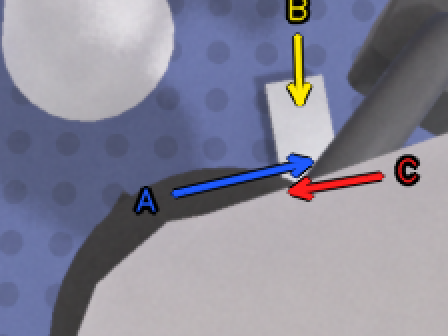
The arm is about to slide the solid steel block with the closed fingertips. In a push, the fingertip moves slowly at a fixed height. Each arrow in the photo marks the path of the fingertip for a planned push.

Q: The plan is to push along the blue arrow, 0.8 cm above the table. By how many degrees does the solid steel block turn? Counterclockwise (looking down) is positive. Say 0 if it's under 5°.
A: 49

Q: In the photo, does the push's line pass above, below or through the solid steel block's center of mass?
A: Below it

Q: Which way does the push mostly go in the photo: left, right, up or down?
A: right

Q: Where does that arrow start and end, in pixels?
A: From (175, 193) to (308, 162)
